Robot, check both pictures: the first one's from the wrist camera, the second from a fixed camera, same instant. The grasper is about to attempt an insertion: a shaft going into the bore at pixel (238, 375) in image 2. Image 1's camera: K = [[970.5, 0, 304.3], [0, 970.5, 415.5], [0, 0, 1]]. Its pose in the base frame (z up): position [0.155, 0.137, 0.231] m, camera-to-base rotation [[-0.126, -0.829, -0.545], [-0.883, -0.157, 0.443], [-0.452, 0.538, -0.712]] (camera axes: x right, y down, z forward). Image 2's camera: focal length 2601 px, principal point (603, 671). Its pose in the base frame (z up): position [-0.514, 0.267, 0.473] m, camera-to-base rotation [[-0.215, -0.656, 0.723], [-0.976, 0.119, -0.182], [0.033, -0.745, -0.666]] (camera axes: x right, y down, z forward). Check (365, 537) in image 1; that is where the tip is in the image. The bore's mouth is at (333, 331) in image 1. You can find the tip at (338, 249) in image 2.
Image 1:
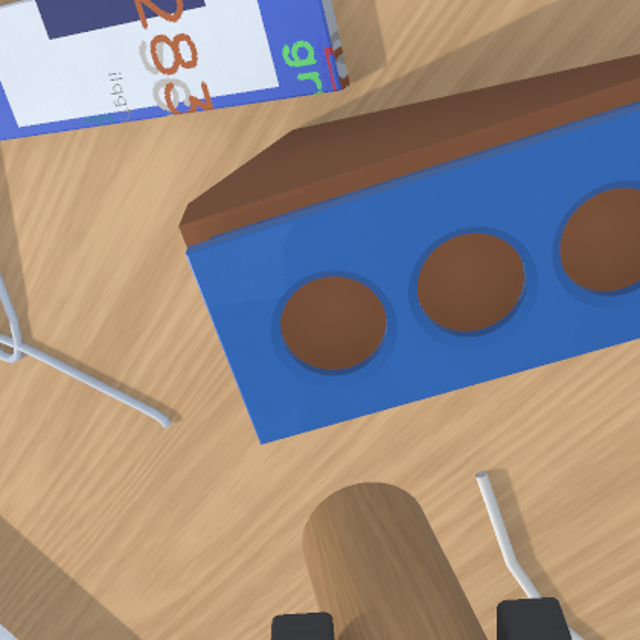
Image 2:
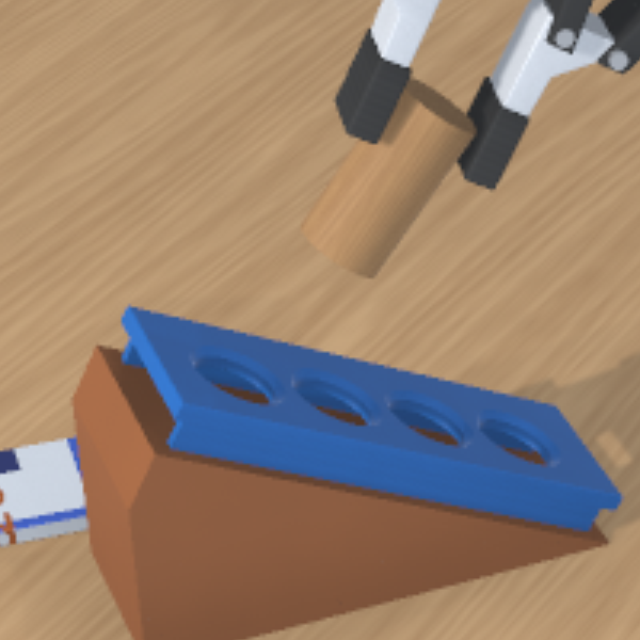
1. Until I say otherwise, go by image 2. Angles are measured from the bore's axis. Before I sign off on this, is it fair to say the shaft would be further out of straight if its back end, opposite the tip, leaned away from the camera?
Yes

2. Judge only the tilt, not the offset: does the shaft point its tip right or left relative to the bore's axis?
left

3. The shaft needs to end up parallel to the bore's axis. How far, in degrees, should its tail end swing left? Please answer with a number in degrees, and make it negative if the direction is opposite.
+8.4

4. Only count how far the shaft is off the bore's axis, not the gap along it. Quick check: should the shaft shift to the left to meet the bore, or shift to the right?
It should shift to the left.

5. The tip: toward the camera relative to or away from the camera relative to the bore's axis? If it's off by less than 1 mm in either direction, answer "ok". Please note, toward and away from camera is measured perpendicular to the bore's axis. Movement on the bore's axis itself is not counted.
toward

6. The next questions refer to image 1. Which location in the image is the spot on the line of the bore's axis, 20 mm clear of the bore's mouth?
(335, 370)

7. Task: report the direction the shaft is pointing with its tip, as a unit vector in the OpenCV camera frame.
[-0.15, -0.43, 0.89]

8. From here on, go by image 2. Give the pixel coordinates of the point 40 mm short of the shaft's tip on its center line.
(427, 120)

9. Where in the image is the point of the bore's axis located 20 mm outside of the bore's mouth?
(268, 311)

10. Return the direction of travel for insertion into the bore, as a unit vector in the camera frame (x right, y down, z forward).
[-0.46, 0.78, 0.43]

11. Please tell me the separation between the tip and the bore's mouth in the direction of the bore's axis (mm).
50 mm

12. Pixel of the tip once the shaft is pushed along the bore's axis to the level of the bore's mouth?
(258, 414)

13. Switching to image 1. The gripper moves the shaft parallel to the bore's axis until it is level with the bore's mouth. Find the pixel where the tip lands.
(354, 407)
